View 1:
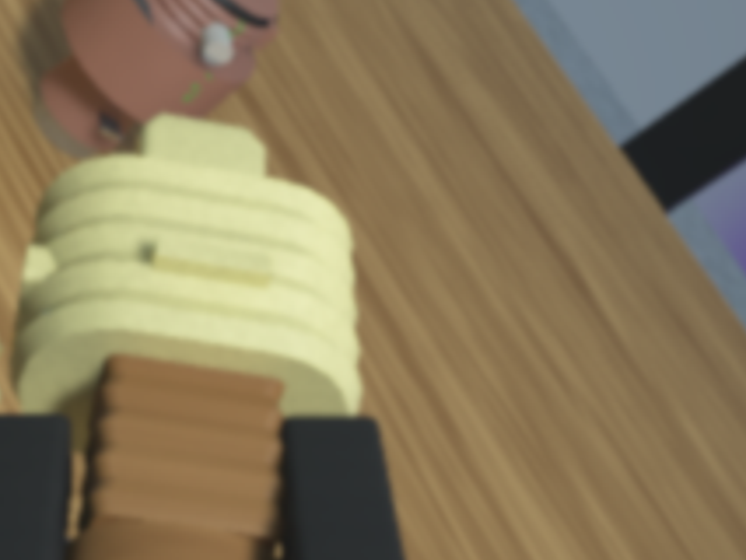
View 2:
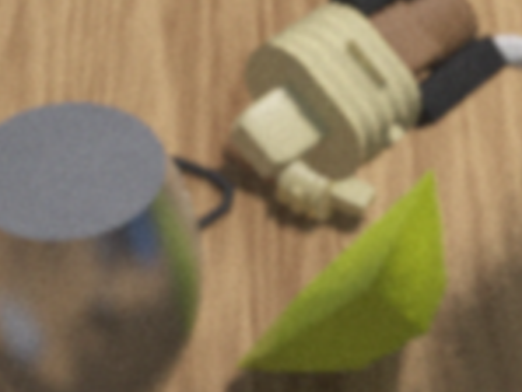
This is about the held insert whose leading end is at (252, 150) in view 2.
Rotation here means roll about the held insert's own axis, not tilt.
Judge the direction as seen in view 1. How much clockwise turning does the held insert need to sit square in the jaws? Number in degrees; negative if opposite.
-10

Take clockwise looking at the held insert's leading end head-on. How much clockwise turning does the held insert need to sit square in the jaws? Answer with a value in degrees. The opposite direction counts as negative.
10
